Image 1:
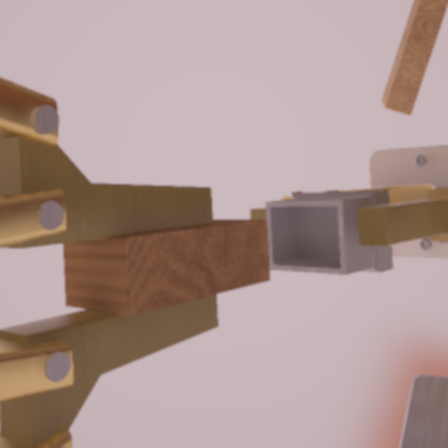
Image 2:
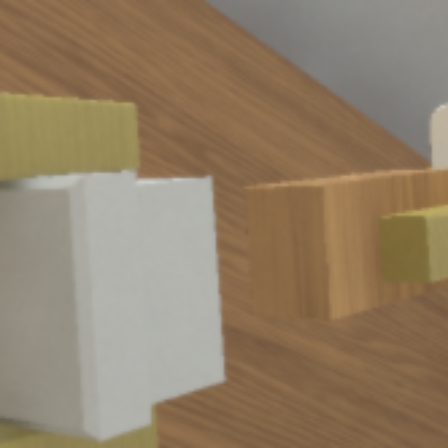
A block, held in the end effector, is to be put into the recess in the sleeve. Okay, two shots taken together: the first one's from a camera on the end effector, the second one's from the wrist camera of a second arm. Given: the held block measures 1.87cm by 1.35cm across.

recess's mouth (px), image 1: (303, 236)
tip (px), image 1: (236, 248)
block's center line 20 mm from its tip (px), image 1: (175, 259)
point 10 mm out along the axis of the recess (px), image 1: (281, 240)
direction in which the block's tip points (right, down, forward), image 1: [0.66, -0.02, 0.75]
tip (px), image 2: (286, 251)
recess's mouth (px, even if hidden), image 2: (158, 276)
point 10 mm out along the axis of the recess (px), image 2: (208, 266)
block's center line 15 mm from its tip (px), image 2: (342, 240)
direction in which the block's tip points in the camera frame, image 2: [-0.67, 0.03, -0.74]
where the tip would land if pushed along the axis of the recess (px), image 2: (158, 276)
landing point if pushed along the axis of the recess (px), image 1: (303, 236)
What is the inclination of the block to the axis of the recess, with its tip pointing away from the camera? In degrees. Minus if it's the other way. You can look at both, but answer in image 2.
0
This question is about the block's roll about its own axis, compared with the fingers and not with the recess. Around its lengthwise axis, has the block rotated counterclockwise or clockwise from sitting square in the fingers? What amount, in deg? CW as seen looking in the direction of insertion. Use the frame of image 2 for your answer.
0°
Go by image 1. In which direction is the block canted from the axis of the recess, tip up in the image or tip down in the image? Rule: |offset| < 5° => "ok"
ok
